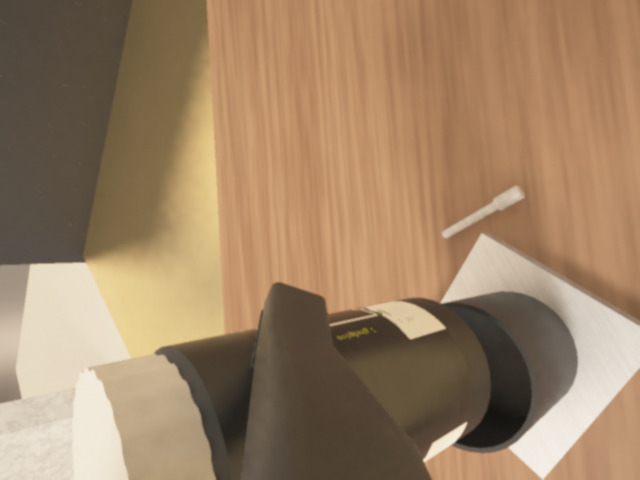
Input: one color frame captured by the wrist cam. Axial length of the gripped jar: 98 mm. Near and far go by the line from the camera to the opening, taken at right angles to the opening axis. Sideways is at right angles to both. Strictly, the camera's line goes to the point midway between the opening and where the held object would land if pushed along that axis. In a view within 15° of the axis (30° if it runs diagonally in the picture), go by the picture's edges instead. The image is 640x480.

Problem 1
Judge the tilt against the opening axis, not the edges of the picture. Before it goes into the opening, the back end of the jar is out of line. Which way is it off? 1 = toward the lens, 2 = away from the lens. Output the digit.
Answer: 2
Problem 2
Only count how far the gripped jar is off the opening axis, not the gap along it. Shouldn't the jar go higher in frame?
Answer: No
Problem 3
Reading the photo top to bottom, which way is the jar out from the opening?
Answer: Toward the top
